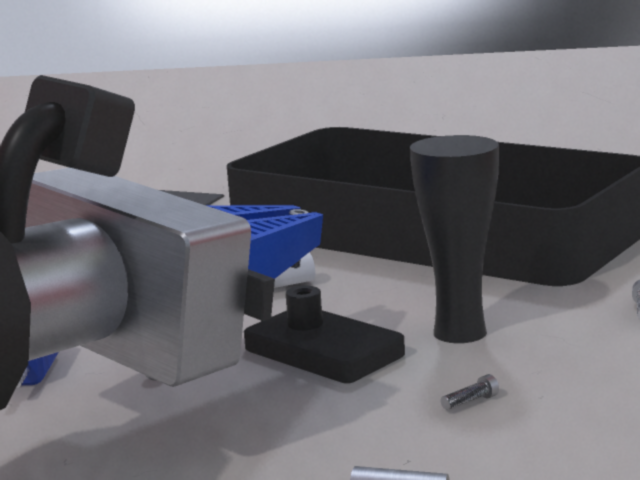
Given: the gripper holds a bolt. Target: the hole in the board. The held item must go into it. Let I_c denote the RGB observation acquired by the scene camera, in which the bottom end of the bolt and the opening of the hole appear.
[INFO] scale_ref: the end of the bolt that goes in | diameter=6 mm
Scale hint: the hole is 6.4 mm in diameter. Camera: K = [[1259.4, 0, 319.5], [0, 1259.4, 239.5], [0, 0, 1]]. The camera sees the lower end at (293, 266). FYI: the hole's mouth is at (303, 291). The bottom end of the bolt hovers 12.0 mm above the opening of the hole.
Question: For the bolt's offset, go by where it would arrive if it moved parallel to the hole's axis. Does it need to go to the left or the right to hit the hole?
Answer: right

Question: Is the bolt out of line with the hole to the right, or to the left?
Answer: left

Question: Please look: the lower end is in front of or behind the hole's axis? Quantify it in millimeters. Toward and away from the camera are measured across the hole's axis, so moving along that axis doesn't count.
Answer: behind, 1 mm

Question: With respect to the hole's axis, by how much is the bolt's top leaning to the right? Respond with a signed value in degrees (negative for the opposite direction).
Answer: 9

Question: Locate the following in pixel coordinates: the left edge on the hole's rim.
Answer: (296, 291)

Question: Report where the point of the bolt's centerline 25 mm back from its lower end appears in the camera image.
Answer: (299, 214)

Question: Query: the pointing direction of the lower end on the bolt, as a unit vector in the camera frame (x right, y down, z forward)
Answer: [-0.10, 0.95, 0.28]

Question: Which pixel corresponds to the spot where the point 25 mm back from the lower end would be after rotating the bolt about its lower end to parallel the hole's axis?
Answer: (290, 214)

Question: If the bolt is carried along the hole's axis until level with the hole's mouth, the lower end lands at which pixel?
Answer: (295, 290)

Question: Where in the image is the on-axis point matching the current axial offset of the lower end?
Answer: (301, 266)
